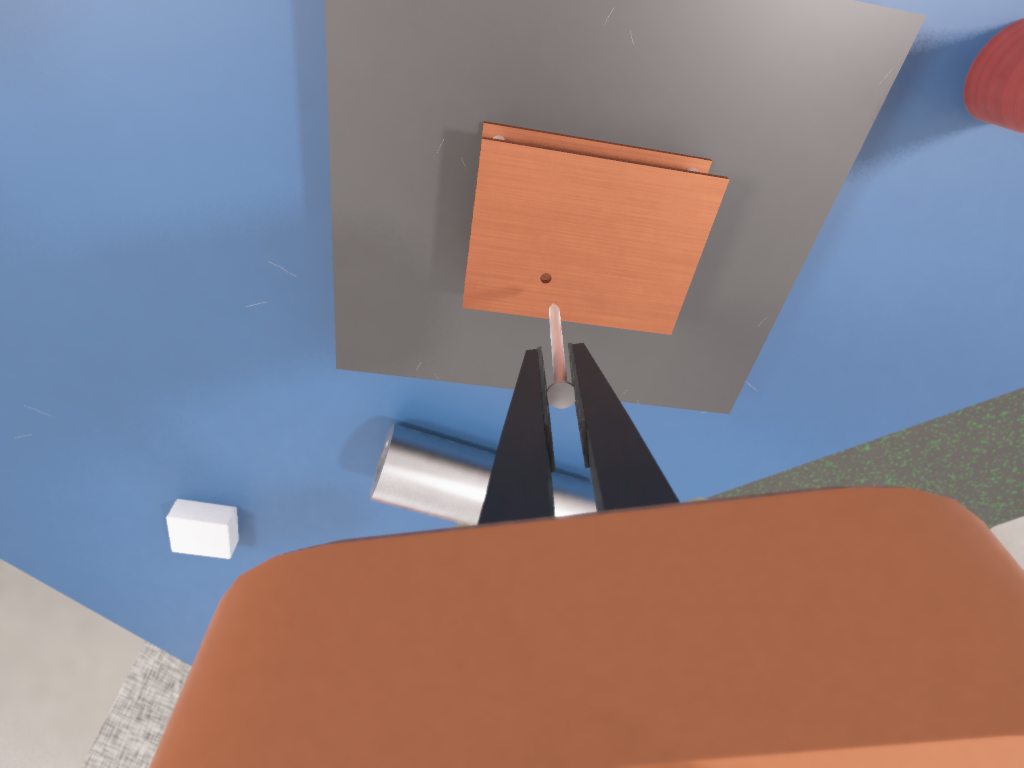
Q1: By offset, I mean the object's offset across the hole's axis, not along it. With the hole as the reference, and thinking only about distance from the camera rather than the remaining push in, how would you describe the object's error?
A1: Further from the camera than the target
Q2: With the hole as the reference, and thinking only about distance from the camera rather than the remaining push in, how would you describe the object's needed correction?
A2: Closer to the camera
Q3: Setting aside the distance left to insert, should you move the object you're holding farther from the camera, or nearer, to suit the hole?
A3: Nearer
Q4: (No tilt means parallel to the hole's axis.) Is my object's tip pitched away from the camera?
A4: Yes.
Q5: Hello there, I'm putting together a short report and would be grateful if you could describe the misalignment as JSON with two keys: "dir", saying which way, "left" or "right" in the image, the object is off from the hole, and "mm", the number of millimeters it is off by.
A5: {"dir": "right", "mm": 1.4}
